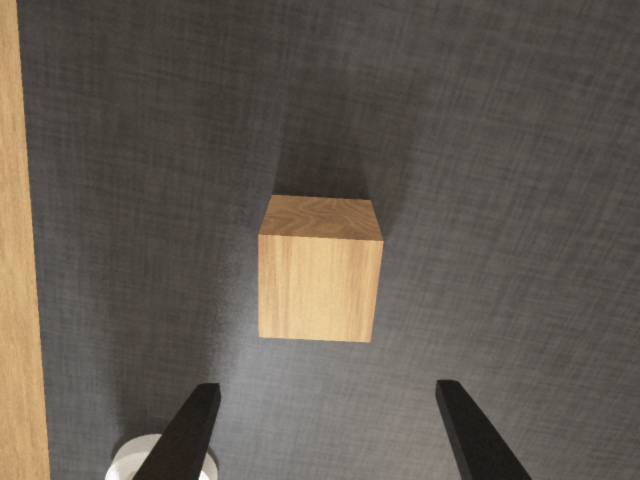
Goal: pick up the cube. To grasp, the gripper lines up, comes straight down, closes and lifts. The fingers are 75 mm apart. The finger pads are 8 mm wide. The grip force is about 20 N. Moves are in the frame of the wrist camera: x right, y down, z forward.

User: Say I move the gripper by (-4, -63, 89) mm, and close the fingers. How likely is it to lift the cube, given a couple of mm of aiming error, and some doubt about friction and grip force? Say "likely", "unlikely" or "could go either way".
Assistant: likely
